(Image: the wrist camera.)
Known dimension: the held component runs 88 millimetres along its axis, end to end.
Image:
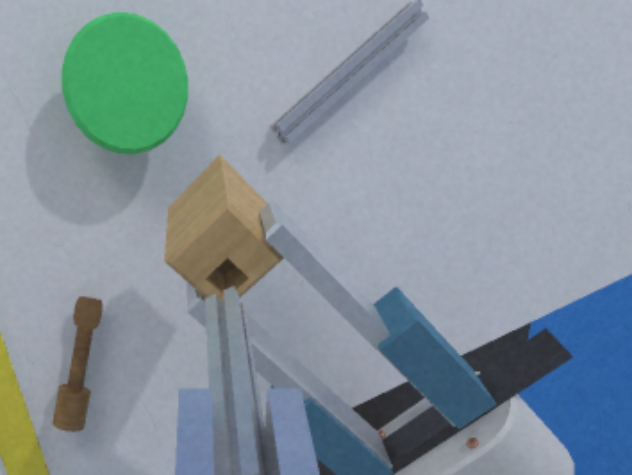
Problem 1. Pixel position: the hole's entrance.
(227, 278)
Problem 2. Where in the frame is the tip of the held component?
(225, 305)
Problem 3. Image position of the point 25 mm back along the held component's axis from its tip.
(229, 344)
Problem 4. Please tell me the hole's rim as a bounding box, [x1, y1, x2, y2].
[205, 257, 249, 298]
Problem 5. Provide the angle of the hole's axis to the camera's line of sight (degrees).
25
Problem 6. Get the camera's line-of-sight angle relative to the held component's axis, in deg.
27
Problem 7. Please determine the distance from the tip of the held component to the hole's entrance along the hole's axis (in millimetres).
23.9
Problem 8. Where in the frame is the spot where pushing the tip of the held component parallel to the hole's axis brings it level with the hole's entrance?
(222, 274)
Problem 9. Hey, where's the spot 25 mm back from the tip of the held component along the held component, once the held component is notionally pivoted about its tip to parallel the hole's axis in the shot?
(230, 344)
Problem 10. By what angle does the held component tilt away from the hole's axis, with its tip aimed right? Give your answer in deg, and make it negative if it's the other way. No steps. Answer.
0
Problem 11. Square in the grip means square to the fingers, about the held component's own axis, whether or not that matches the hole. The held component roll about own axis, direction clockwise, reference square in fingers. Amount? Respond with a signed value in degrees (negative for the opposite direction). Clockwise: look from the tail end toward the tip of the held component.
-24
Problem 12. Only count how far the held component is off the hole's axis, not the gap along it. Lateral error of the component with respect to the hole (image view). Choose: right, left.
Left
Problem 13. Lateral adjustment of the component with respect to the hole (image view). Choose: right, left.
Right
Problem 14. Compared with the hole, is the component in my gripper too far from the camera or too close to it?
It's too close to the camera.
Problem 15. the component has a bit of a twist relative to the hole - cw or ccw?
cw
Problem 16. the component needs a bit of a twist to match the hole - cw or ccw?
ccw
